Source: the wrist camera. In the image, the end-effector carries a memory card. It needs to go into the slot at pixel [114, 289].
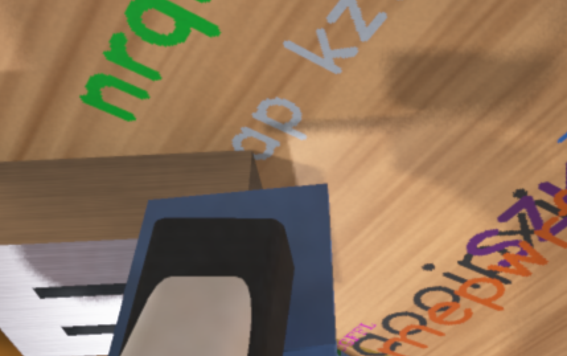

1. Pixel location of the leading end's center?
[240, 197]

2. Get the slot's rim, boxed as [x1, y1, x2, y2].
[31, 279, 195, 299]

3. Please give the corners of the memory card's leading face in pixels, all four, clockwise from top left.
[148, 199], [327, 182], [329, 195], [152, 212]

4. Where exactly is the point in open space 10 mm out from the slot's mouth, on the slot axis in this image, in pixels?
[103, 343]

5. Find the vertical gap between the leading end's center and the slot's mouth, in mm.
2

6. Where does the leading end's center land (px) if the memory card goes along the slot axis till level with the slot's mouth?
[241, 184]

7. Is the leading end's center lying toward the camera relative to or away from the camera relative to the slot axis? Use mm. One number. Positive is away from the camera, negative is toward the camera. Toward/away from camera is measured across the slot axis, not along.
-31

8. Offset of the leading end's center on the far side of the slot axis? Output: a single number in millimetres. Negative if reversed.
-31

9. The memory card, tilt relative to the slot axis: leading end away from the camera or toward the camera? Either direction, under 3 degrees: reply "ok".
Away

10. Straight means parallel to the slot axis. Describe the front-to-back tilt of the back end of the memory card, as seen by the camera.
Leaning toward the camera

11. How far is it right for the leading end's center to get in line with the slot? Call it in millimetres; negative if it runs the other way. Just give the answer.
-15
